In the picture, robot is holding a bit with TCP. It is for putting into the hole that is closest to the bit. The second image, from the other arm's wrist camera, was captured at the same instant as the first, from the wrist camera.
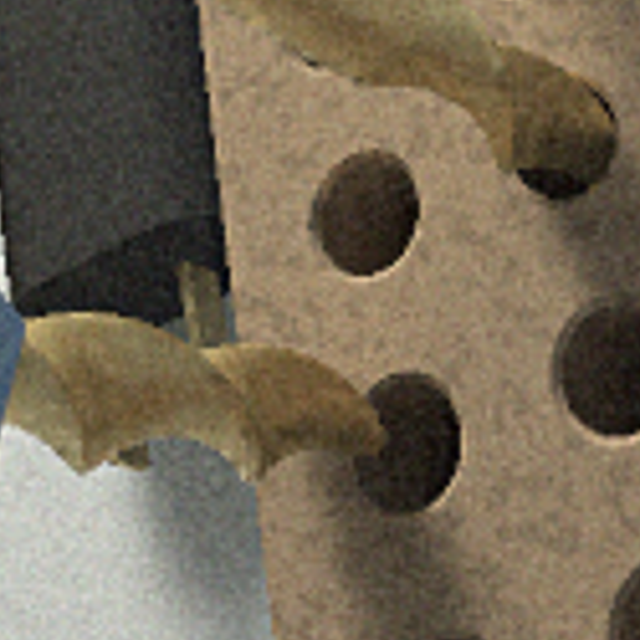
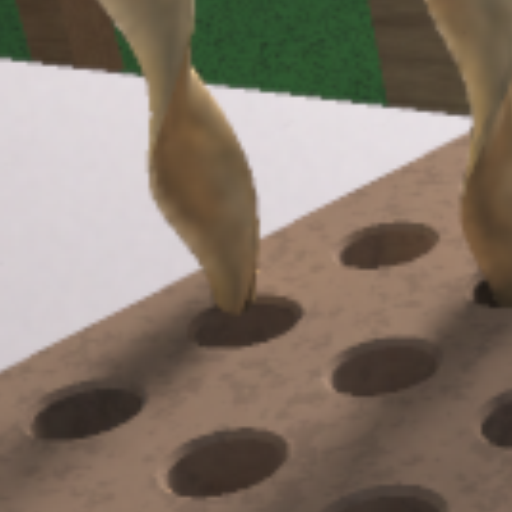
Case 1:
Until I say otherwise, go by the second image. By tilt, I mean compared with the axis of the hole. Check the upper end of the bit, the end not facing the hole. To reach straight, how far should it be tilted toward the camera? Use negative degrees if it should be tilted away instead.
-7°
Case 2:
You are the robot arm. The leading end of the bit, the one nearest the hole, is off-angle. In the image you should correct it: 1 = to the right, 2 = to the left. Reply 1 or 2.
2
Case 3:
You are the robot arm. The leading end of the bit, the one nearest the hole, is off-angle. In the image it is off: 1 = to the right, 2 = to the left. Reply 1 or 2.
1
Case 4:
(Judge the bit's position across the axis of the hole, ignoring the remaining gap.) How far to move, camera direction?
5 mm toward the camera.
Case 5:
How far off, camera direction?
5 mm too far from the camera.
